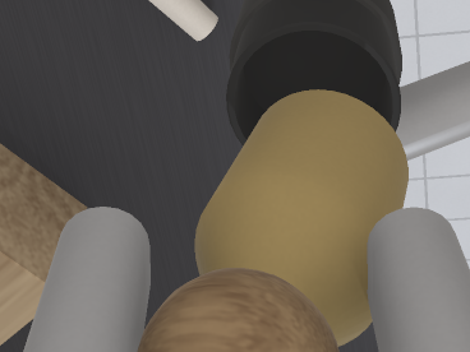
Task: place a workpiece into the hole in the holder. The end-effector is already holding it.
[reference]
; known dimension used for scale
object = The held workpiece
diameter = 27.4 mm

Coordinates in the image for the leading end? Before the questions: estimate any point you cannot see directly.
(327, 163)
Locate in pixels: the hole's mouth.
(312, 104)
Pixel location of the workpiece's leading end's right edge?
(405, 176)
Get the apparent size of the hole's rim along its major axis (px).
159
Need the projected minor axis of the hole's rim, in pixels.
144
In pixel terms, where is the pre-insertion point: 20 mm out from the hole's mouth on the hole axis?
(309, 164)
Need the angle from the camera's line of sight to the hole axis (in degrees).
27
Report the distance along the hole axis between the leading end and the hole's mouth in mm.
8.5 mm
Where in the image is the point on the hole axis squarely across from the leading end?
(311, 128)
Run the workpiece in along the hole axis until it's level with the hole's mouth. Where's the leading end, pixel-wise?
(328, 138)
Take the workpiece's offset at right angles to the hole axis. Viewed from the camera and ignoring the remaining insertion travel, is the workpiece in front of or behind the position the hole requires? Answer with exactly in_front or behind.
behind
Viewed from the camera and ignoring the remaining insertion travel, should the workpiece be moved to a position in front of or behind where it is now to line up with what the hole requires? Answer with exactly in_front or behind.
in_front
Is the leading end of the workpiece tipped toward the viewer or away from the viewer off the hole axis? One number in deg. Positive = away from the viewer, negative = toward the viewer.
1
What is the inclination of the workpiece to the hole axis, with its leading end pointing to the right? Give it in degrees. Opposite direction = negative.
11
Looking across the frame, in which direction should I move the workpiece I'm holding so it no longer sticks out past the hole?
To the left.
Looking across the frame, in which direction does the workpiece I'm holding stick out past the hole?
To the right.
